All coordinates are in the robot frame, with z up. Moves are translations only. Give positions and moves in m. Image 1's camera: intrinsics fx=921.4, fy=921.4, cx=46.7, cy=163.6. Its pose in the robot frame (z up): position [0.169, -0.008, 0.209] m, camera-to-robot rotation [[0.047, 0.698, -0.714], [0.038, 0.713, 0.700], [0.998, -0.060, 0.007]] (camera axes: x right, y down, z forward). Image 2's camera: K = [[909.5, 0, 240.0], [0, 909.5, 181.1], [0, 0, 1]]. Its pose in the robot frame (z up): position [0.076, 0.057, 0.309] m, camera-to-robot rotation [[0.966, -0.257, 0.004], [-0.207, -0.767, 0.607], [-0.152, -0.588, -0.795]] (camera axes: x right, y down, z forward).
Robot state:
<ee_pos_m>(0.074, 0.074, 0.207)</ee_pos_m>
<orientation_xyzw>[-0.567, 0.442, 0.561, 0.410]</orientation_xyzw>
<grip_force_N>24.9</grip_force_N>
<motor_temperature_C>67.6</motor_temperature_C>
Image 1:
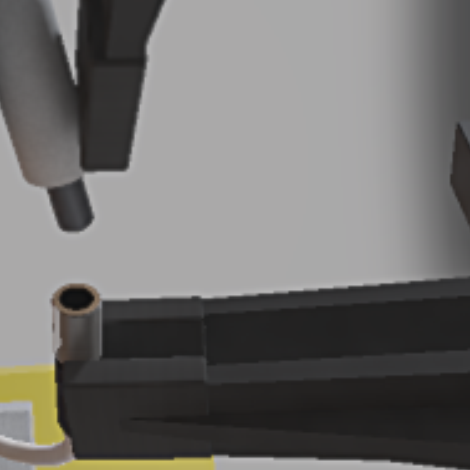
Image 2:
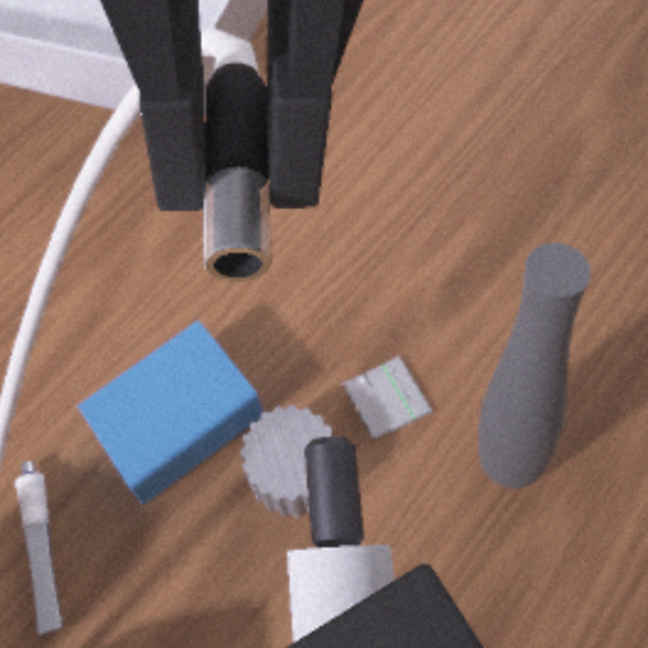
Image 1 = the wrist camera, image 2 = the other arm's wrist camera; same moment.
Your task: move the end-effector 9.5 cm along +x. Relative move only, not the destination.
(0.095, 0.000, 0.000)
